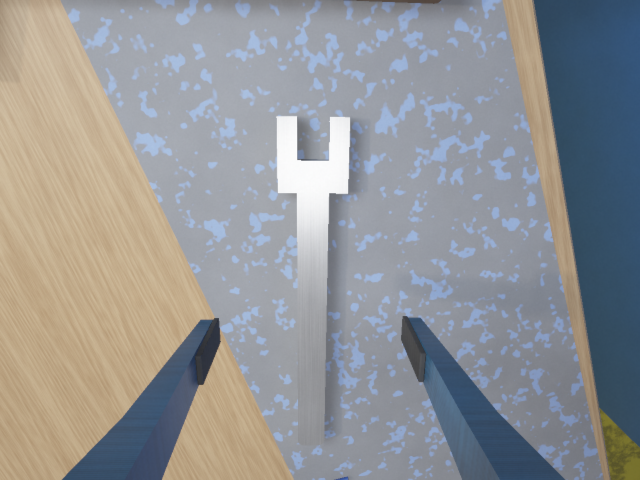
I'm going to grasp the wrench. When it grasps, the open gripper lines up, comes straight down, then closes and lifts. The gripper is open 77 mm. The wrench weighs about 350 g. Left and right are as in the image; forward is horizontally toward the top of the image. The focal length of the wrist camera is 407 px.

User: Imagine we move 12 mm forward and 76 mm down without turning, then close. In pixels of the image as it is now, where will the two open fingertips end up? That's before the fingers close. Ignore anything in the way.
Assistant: [245, 249] and [374, 248]

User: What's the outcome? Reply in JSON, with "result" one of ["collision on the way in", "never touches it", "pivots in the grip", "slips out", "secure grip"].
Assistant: {"result": "secure grip"}

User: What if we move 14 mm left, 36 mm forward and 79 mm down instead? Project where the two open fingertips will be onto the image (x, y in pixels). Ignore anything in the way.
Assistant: [220, 208] and [352, 207]

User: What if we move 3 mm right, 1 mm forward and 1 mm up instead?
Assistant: [226, 327] and [408, 325]

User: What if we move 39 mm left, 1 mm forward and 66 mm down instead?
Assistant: [175, 272] and [309, 271]

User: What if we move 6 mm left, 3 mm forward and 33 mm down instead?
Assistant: [222, 292] and [376, 290]
